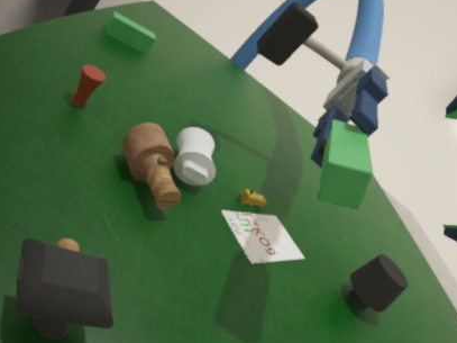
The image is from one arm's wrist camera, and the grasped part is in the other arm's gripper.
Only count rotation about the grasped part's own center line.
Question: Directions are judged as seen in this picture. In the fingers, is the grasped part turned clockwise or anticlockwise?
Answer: Anticlockwise
